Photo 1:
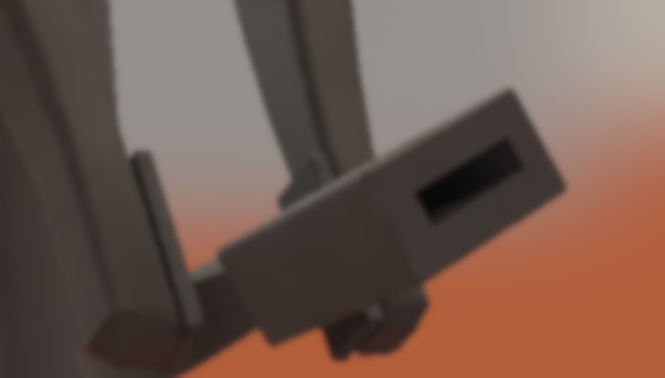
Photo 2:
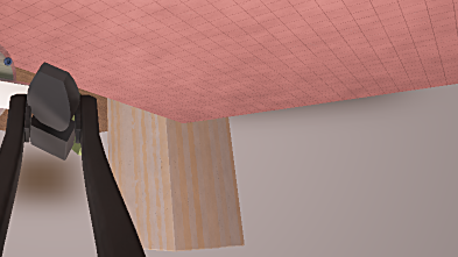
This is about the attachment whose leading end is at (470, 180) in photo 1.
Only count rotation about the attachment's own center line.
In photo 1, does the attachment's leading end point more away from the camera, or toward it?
Toward
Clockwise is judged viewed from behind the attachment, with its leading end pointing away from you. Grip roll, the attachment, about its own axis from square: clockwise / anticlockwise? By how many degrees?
26 degrees clockwise
